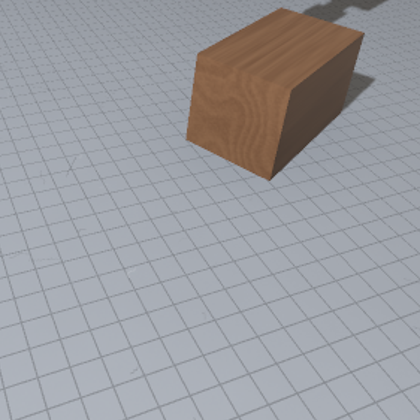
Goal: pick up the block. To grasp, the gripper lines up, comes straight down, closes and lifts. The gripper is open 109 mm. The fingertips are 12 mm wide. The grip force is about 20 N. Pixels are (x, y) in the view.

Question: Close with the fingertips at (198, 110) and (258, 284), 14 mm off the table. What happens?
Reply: A finger hits the block on the way in.
